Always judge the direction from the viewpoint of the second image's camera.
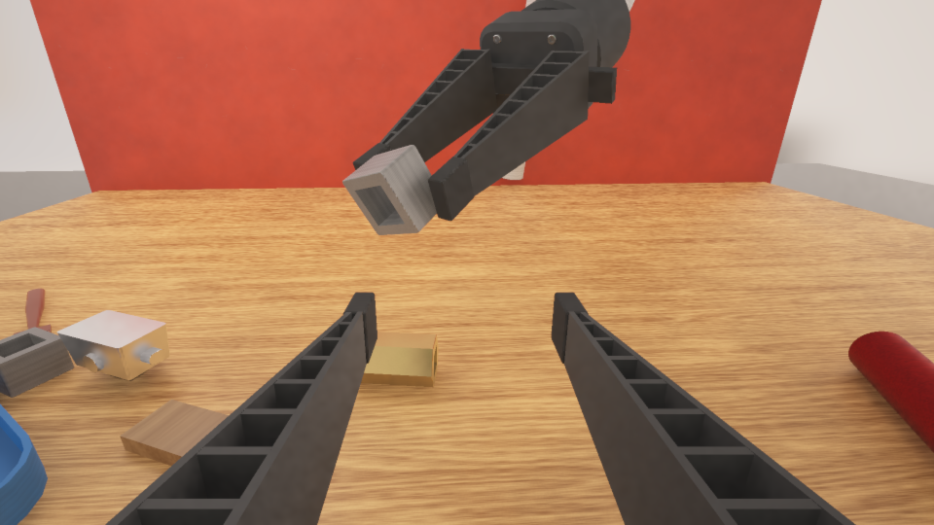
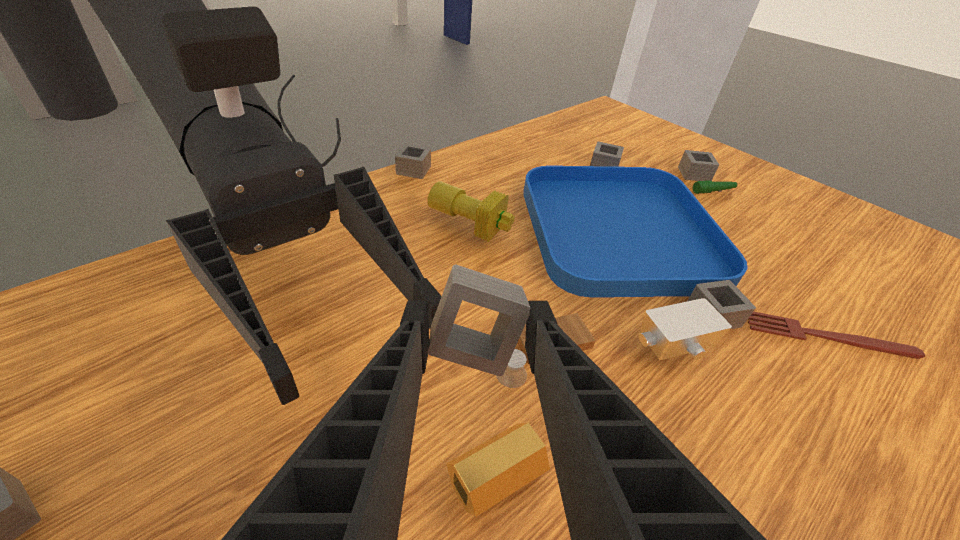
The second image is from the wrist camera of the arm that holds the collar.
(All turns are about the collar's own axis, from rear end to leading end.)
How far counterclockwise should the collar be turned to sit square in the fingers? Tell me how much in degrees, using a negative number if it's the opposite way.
+20

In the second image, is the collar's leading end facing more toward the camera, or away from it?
away
